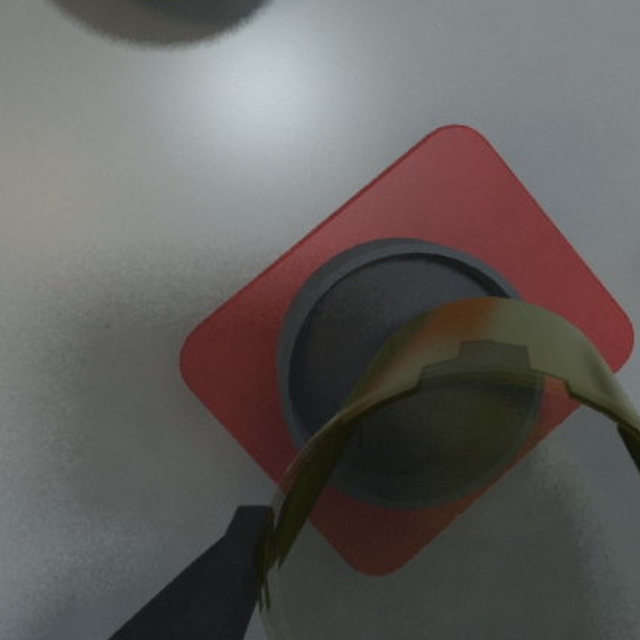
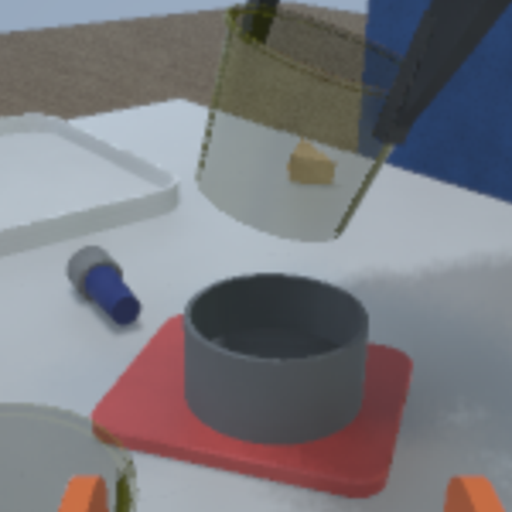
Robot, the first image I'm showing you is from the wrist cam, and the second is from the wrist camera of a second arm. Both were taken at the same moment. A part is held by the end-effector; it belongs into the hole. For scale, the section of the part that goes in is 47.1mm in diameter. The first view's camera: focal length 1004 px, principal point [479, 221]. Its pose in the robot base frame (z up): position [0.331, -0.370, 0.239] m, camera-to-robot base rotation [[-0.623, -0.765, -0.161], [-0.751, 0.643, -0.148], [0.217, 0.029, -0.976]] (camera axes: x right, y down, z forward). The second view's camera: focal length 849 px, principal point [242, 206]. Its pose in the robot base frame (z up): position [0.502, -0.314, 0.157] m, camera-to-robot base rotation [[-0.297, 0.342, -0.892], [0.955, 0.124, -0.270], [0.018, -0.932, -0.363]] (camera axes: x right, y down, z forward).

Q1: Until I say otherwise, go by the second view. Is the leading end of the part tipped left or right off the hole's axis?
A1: Left

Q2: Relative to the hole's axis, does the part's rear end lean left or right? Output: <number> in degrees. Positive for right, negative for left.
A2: 18

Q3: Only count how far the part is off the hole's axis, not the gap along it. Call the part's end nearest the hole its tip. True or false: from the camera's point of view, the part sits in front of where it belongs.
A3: False

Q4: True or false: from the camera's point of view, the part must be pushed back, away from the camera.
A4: False

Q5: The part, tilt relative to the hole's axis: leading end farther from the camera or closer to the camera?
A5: Farther

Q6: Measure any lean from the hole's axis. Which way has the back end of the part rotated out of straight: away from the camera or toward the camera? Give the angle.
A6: Toward the camera, 3°
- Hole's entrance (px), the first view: [415, 377]
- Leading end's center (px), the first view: [488, 423]
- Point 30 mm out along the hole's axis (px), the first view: [441, 407]
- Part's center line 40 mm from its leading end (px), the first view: [487, 550]
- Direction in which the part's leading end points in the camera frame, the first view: [0.01, -0.24, 0.97]
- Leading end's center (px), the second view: [271, 199]
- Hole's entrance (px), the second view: [276, 313]
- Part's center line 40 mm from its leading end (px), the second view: [318, 75]
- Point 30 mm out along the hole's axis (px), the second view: [279, 222]
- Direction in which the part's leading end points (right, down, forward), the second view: [-0.32, 0.86, 0.41]
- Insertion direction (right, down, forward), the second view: [-0.02, 0.93, 0.36]
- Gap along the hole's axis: 34 mm
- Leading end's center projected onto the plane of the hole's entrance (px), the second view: [267, 301]
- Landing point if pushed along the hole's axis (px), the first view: [452, 386]

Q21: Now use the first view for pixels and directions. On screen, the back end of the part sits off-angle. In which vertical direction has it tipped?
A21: Down
